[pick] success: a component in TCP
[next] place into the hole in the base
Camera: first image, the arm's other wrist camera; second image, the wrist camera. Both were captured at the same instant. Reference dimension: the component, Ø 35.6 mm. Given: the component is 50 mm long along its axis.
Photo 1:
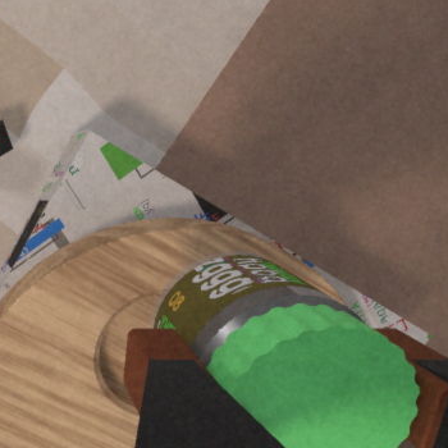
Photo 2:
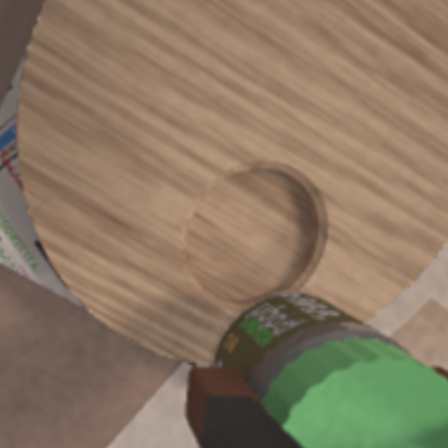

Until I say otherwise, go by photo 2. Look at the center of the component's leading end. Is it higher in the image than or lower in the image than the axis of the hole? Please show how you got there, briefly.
Leading end at (275,356), hole at (254,240)
Gap along the axis ≈ 36.0 mm
Pushed straight in, it lands at (237,320)
Its miss has a component of 80.3 px toward the bottom of the picture
Scale that way ≈ 3.29 px/mm
Offset = 80.3 / 3.29 = 24.4 mm
So: Lower
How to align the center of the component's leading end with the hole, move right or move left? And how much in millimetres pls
1.9 mm right
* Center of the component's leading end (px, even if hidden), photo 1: (220,321)
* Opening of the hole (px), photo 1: (163,356)
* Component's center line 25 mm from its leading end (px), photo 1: (260,360)
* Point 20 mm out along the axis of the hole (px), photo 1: (181,383)
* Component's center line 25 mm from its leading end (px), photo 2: (313,393)
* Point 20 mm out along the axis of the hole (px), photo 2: (276,251)
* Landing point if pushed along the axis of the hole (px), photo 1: (179,281)
